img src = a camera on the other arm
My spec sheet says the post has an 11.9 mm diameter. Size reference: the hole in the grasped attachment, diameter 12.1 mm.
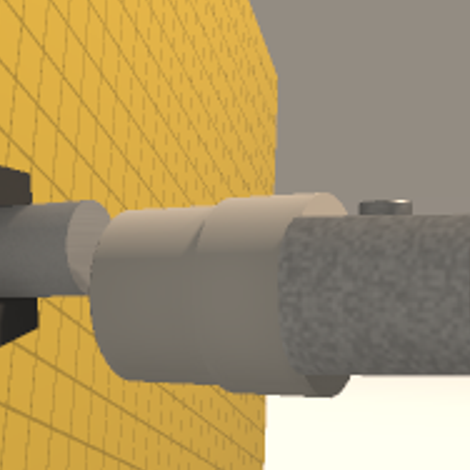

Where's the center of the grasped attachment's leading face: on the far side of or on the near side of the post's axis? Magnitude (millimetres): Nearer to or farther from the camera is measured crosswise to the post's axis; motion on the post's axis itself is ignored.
near side, 3.2 mm
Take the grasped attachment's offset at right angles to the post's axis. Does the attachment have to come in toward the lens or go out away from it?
out
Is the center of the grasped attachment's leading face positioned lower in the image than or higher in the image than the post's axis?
lower
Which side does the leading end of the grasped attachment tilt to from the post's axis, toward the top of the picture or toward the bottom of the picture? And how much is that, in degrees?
up, 1°
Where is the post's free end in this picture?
(92, 247)
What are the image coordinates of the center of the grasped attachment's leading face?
(132, 295)
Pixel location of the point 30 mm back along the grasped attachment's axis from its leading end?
(392, 294)
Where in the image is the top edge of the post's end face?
(91, 199)
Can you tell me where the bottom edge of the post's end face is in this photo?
(94, 296)
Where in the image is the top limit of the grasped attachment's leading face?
(130, 210)
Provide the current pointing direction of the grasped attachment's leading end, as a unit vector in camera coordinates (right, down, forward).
[-0.80, 0.04, 0.60]
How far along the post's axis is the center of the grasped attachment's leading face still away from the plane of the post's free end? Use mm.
7.3 mm
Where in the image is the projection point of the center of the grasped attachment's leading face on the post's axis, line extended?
(144, 245)
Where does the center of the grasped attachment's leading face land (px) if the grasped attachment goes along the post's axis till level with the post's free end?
(80, 296)
